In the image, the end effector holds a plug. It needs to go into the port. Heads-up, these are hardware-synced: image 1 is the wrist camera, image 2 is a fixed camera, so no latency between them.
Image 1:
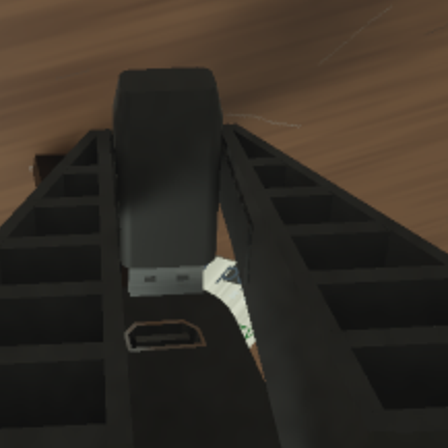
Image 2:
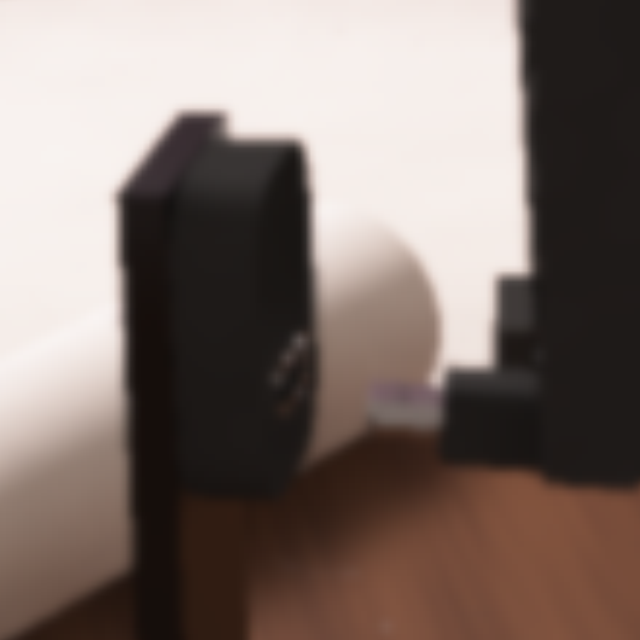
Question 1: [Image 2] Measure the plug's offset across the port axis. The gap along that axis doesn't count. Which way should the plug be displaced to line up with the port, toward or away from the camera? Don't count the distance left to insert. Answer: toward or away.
toward
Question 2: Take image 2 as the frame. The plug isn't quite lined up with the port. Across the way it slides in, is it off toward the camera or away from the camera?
away
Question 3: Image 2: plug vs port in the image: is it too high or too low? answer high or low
low
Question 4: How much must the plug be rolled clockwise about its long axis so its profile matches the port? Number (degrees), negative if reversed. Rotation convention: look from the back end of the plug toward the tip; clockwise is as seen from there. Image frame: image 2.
-11
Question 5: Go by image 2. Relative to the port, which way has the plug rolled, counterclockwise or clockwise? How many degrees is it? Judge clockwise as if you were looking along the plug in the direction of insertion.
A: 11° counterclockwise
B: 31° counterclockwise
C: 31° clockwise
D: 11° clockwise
D
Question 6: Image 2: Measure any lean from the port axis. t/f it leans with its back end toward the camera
false
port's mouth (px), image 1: (163,334)
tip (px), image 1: (165,287)
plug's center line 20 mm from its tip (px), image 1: (165,202)
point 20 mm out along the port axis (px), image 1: (187,262)
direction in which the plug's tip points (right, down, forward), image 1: [0.03, 0.89, 0.45]
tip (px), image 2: (367,408)
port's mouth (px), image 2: (292,376)
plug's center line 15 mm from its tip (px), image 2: (490,418)
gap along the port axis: 9.0 mm
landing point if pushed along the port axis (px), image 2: (294,406)
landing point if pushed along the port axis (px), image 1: (155,318)
